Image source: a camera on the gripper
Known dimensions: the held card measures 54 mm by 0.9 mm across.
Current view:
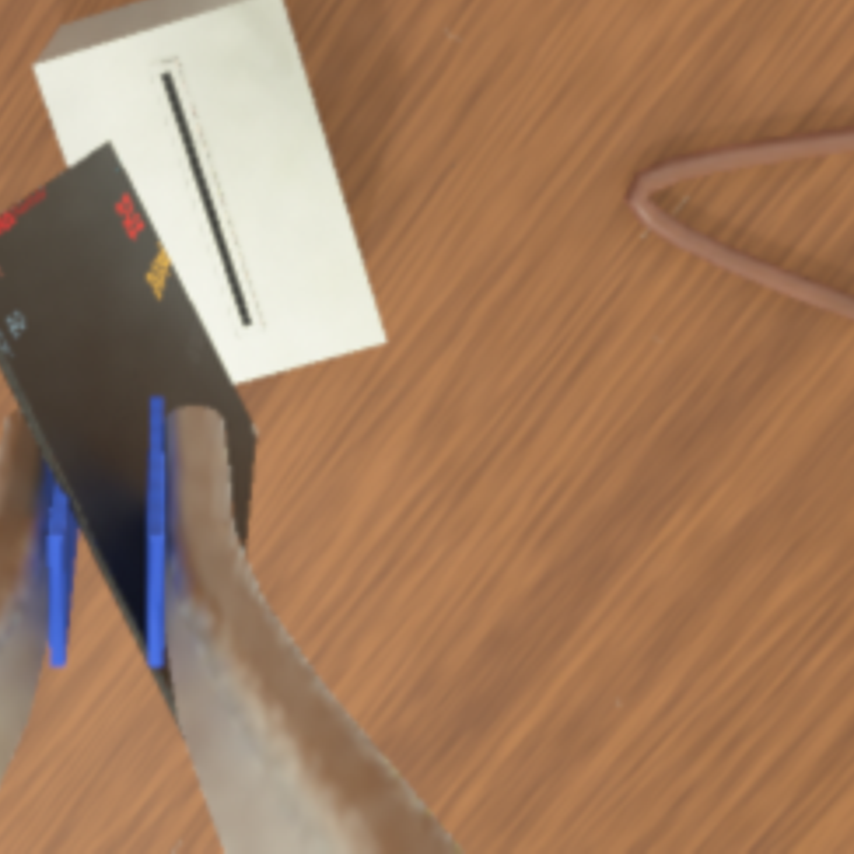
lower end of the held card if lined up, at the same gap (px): (207, 275)
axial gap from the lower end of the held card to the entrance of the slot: 34.9 mm

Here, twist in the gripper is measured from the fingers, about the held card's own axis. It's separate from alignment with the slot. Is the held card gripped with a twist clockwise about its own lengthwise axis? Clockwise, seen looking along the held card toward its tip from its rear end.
no

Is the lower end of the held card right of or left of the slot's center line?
left

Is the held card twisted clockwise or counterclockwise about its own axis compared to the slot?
counterclockwise

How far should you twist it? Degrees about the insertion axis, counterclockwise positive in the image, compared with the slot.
-10.4
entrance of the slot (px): (207, 202)
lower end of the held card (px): (181, 284)
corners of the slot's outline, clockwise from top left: (160, 75), (170, 71), (253, 324), (242, 327)

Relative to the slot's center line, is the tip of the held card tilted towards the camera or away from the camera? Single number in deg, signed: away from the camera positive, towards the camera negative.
10.2

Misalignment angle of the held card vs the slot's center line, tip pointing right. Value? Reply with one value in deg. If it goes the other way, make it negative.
4.8
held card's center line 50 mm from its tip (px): (138, 386)
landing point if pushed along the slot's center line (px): (185, 210)
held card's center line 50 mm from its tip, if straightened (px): (170, 458)
